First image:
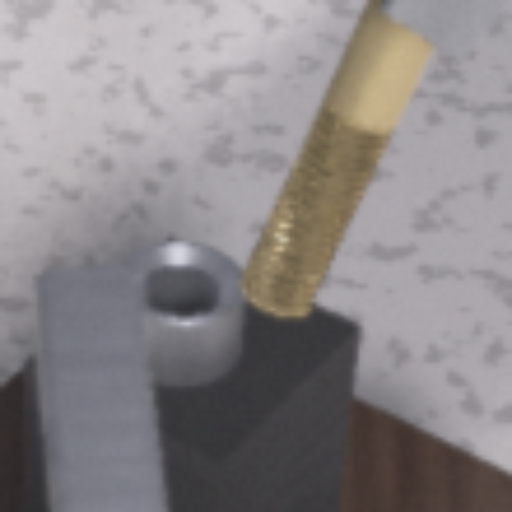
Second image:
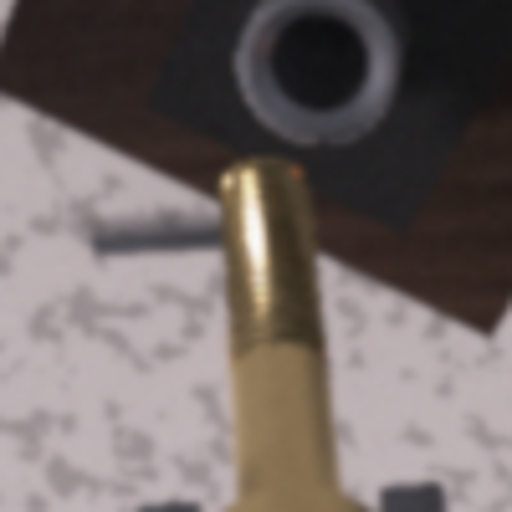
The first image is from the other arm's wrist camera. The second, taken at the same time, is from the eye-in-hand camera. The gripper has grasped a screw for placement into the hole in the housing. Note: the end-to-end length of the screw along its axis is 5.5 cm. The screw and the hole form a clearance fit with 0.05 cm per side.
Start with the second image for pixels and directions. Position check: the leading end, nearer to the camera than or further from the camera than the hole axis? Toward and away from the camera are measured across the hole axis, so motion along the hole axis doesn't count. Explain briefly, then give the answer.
The second image: leading end at (265, 191), hole at (317, 68)
The first image: leading end at (274, 295), hole at (181, 279)
Let g be the gap along the axis, d the offset away from the second image's camera, and s the offset to the right in the second image
s ≈ -0.6 mm
In the second image it looks 14.2 mm out along the axis: 0.33 g + 0.94 d + 0.01 s = 14.2
In the first image it looks -1.2 mm out along the axis: 0.77 g - 0.28 d + 0.57 s = -1.2
Solving: g = 3.9 mm, d = 13.7 mm
=> further

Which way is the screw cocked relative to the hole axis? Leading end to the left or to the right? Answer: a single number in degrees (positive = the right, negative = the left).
-16

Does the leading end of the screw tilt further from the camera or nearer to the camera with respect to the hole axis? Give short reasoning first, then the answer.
Leading end at (265, 191)
30 mm back along its center line: (281, 389)
If it were straight, that would be at (217, 316)
The difference has a component of 55.0 px further from the camera
At about 9.21 px/mm, that's 55.0 / 9.21 = 6.0 mm
Its tail end leans asin(6.0 / 30) = 12° that way, so its leading end points nearer to the camera
=> nearer
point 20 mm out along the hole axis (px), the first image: (189, 159)
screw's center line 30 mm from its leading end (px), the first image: (364, 101)
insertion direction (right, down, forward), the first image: [0.00, 0.80, 0.60]
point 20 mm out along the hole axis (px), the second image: (293, 135)
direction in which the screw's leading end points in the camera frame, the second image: [-0.06, -0.73, 0.68]
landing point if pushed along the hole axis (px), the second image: (270, 177)
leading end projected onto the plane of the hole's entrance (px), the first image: (271, 318)
